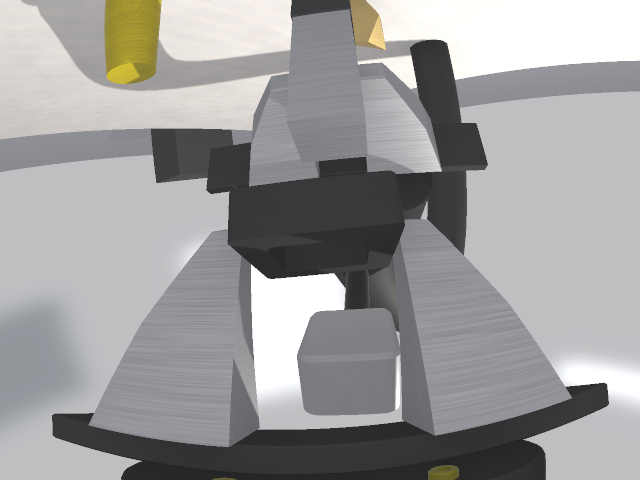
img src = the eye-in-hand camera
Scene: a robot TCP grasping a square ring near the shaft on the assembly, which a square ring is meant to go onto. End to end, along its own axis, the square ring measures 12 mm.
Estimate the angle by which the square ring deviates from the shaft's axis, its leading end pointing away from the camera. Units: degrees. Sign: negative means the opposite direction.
-1
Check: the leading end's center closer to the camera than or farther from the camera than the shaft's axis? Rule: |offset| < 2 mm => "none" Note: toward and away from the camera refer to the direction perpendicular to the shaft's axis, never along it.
none
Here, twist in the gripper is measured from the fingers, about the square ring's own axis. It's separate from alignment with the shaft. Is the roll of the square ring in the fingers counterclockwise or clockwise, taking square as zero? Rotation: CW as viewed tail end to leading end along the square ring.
Counterclockwise
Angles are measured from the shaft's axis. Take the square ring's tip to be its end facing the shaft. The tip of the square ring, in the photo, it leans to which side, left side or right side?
left
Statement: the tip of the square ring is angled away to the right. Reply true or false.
false
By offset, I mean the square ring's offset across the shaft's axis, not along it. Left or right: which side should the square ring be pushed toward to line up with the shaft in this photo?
right
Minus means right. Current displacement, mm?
4 mm
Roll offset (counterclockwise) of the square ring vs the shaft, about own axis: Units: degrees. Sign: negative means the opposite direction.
-4
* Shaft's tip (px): [330, 139]
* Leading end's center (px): [318, 212]
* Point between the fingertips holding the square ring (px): [320, 229]
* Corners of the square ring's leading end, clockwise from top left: [226, 189], [396, 168], [383, 229], [267, 241]
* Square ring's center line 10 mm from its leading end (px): [321, 250]
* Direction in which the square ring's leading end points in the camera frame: [-0.08, -0.94, 0.33]
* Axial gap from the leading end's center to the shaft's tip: 22 mm
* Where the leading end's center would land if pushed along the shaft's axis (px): [317, 141]
